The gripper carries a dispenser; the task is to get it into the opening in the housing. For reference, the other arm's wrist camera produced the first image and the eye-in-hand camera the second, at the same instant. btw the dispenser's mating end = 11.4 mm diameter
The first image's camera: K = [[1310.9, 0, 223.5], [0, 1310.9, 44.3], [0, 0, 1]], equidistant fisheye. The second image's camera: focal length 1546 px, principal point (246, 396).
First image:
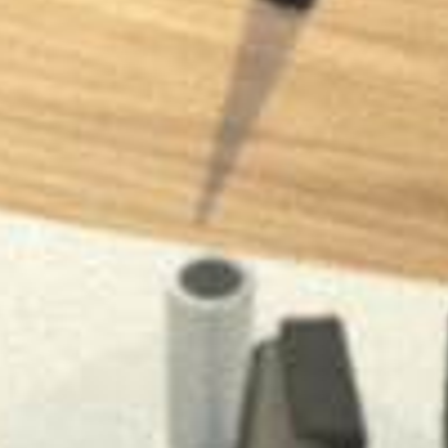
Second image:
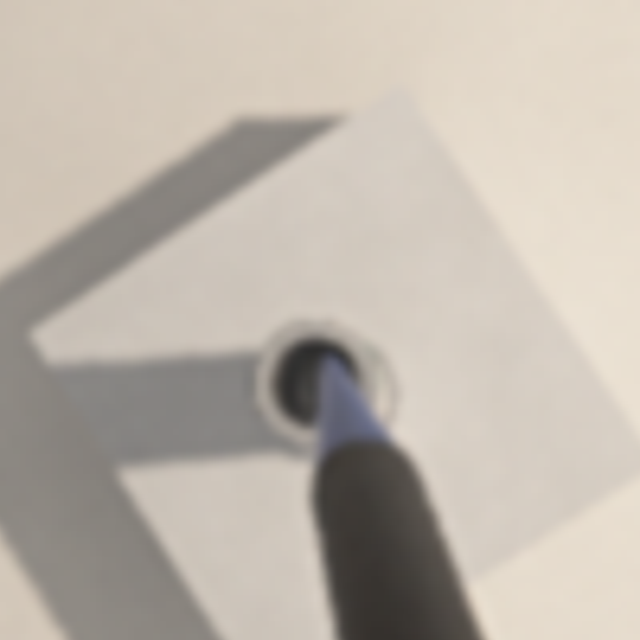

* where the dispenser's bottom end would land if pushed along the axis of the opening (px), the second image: (335, 368)
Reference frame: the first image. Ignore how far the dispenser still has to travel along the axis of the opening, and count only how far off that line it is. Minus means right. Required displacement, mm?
-2.5 mm
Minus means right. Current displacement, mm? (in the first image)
2.5 mm
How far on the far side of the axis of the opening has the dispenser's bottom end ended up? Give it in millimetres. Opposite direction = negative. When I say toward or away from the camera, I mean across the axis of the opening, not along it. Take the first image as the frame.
2.5
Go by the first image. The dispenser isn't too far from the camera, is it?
Yes, it is.
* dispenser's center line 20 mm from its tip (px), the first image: (231, 136)
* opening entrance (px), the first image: (210, 278)
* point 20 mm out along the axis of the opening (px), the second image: (305, 375)
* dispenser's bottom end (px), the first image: (198, 224)
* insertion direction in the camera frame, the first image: [-0.02, 0.87, 0.50]
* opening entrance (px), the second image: (315, 382)
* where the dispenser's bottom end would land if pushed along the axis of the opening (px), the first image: (198, 270)
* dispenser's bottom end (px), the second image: (330, 363)
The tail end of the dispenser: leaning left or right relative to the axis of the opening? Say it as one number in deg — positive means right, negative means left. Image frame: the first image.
18
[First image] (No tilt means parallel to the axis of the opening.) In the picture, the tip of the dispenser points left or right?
left
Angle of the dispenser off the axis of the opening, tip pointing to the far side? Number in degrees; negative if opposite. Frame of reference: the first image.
-12
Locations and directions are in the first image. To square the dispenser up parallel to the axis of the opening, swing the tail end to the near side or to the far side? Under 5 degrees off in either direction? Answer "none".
near side
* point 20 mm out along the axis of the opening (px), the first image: (211, 200)
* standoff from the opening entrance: 12.2 mm
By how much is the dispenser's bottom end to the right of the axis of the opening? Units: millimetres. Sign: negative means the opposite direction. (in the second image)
2.9
